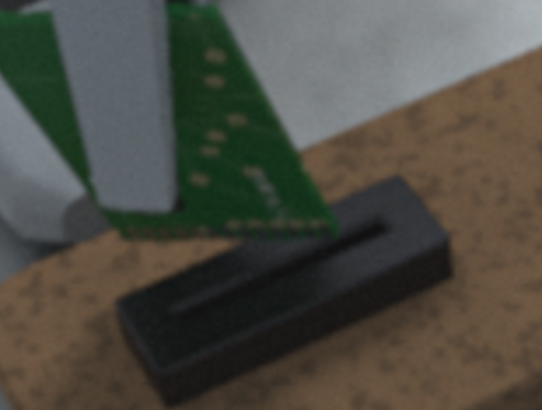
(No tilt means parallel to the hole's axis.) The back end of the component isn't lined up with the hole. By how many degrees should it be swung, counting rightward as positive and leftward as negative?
+11°
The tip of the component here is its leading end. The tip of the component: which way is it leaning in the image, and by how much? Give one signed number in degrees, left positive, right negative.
-11°
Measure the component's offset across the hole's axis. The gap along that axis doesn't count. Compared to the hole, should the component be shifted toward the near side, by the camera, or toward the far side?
Toward the near side, 5.2 mm.
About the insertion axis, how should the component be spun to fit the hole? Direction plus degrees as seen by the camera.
CCW 36°
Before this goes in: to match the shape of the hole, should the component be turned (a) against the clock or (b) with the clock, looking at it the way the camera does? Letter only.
a
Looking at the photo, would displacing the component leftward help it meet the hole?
No
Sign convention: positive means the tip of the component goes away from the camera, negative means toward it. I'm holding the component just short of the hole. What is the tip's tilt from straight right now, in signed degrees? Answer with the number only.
15
